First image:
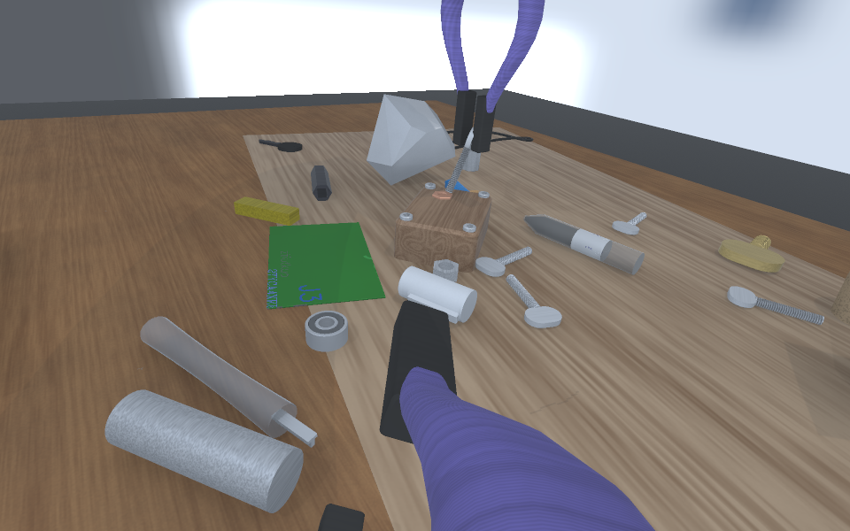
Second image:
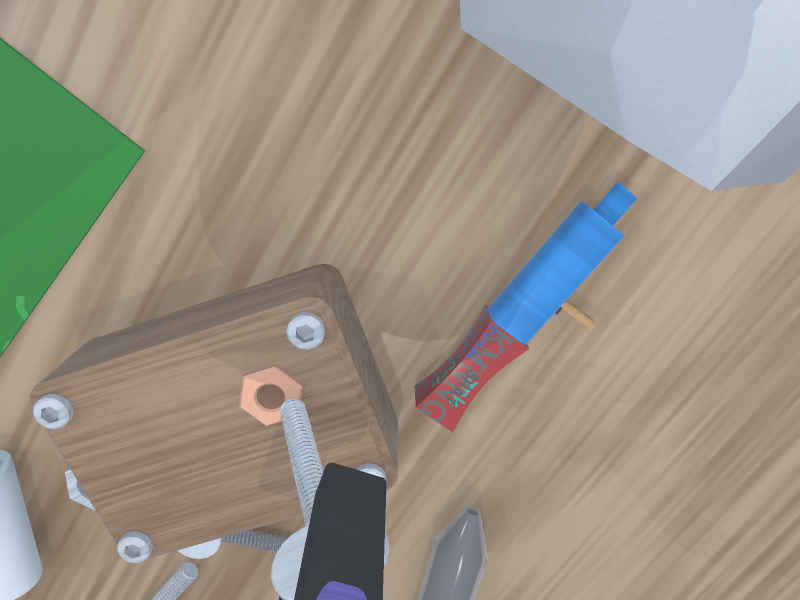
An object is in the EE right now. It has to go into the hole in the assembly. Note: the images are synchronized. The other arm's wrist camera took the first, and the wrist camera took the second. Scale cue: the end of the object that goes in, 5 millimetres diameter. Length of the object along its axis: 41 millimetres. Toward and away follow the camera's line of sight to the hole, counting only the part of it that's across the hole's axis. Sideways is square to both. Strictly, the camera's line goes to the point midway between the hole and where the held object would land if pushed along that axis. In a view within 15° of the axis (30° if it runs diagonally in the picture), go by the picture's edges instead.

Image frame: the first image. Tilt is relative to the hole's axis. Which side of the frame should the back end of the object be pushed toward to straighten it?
Left
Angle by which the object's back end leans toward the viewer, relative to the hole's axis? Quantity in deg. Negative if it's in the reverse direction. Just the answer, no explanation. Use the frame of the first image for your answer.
-11
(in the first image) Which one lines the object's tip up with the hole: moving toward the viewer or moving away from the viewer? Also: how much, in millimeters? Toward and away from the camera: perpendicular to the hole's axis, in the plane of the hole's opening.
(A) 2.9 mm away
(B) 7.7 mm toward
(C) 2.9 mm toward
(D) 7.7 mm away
C
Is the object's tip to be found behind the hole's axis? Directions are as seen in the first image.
Yes
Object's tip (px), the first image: [448, 191]
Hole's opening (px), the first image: [442, 194]
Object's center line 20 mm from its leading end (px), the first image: [461, 161]
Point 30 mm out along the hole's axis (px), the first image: [447, 145]
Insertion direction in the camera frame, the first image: [-0.07, 0.86, 0.50]
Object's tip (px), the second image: [292, 408]
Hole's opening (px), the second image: [270, 397]
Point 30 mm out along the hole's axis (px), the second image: [230, 497]
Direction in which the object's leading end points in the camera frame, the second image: [-0.30, -0.48, 0.82]
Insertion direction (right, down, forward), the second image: [0.00, -0.34, 0.94]
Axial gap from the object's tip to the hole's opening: 0.9 mm
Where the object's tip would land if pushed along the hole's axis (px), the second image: [293, 406]
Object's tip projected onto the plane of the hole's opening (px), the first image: [448, 193]
